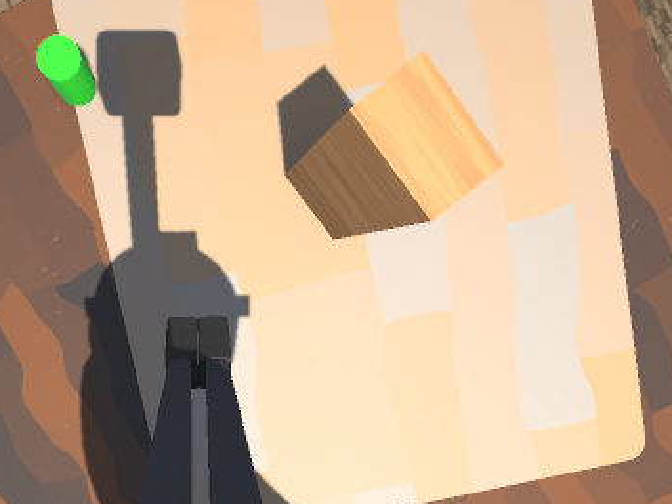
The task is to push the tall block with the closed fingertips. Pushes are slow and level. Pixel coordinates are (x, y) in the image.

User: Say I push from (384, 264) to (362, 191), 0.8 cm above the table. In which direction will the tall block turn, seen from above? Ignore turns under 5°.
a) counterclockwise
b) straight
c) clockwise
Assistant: a

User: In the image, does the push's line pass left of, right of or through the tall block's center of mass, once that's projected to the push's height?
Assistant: Right of it

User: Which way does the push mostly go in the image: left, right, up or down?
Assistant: up
